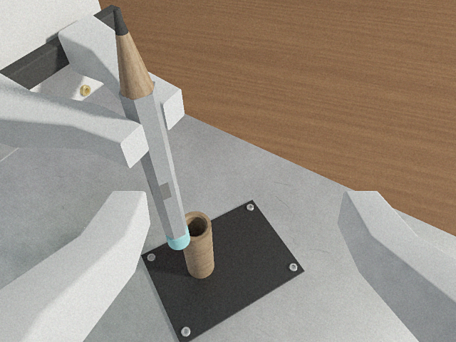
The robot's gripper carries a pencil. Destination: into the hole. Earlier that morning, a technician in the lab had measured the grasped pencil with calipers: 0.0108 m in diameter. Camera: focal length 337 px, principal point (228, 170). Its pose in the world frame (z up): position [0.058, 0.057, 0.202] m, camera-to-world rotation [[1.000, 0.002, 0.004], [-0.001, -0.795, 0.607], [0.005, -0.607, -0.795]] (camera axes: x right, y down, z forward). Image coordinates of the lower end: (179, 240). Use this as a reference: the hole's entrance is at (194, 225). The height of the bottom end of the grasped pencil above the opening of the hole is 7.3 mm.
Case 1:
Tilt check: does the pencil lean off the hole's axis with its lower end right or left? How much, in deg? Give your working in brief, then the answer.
Lower end at (179, 240)
50 mm back along its center line: (161, 177)
If it were straight, that would be at (164, 180)
The difference has a component of 1.9 px left
At about 2.76 px/mm, that's 1.9 / 2.76 = 0.7 mm
Its top leans asin(0.7 / 50) = 1° that way, so its lower end points right
=> Right, 1°

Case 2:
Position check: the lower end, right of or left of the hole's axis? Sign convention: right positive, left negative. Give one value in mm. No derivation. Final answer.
-9.0

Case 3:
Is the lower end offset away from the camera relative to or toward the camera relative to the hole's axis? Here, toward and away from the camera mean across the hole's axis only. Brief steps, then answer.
Lower end at (179, 240), hole at (194, 225)
Gap along the axis ≈ 7.3 mm
Pushed straight in, it lands at (180, 247)
Its miss has a component of 17.9 px toward the camera
Scale that way ≈ 1.76 px/mm
Offset = 17.9 / 1.76 = 10.2 mm
=> Toward

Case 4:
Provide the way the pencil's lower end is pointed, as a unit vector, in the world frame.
[0.02, -0.03, -1.00]

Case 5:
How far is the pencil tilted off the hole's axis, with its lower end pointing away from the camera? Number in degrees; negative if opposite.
-2

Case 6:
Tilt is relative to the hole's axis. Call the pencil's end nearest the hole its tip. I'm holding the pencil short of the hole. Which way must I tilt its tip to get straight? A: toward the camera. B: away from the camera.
B

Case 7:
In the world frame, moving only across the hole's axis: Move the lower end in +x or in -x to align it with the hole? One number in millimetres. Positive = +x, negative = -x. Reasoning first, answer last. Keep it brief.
Move right ≈ 9.0 mm, along [0.97, 0.24, 0.00]
Move away from the camera ≈ 10.2 mm, along [-0.24, 0.97, 0.00]
x: 9.0 × 0.97 + 10.2 × -0.24 = 6.3 mm
=> 6.3

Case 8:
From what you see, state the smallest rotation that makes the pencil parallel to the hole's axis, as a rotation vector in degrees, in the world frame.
[2, 1, 0]
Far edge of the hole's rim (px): (192, 216)
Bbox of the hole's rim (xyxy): [183, 215, 205, 235]
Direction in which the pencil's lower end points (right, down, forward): [0.02, 0.63, 0.78]
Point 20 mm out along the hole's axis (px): (191, 205)
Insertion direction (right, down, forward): [0.00, 0.61, 0.79]
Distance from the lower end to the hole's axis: 13.6 mm
